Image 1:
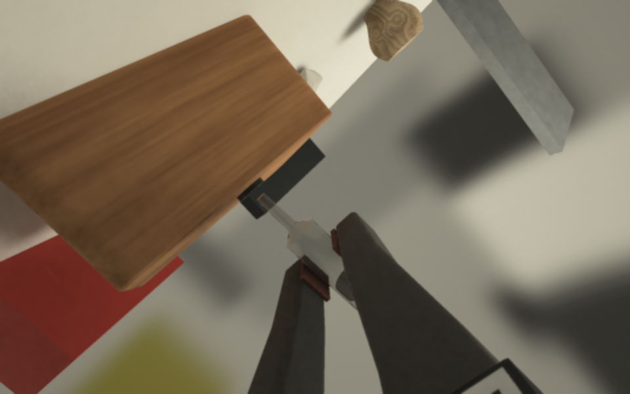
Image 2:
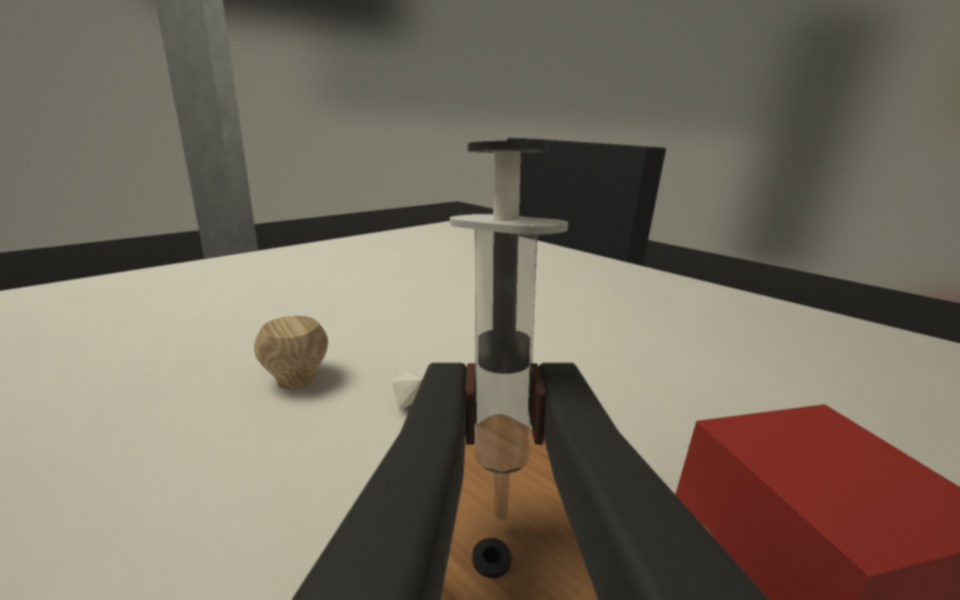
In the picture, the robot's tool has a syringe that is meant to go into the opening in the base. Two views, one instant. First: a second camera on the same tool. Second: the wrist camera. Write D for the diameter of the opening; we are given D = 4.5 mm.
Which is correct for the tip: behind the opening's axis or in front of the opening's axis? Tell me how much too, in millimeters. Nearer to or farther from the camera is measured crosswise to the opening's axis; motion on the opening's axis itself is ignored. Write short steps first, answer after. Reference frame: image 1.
Image 1: tip at [260, 196], opening at [252, 191]
Image 2: tip at [501, 515], opening at [491, 554]
Let g be the gap along the axis, d the offset away from image 1's camera, and s the offset to the right in image 1
s ≈ 0.7 mm
In image 1 it looks 3.1 mm out along the axis: 1.0 g + 0.03 d = 3.1
In image 2 it looks 9.0 mm out along the axis: 0.62 g + 0.76 d + 0.19 s = 9.0
Solving: g = 2.8 mm, d = 9.4 mm
=> 9.4 mm behind
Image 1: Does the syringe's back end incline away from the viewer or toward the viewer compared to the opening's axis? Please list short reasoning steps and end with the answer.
Tip at [260, 196]
30 mm back along its center line: [322, 254]
If it were straight, that would be at [319, 260]
The difference has a component of 1.7 px away from the viewer
At about 0.85 px/mm, that's 1.7 / 0.85 = 2.0 mm
Its back end leans asin(2.0 / 30) = 4° that way, so its tip points toward the viewer
=> away
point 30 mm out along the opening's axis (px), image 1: [317, 262]
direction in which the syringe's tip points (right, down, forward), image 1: [-0.70, -0.68, -0.21]
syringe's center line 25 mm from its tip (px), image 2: [502, 430]
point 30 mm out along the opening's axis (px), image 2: [500, 455]
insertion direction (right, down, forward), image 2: [-0.05, 0.93, 0.37]
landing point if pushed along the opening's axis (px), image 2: [500, 523]
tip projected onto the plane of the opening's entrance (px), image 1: [254, 190]
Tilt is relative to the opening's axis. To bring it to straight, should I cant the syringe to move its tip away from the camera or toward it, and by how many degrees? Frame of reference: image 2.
Tip away from the camera, 5°
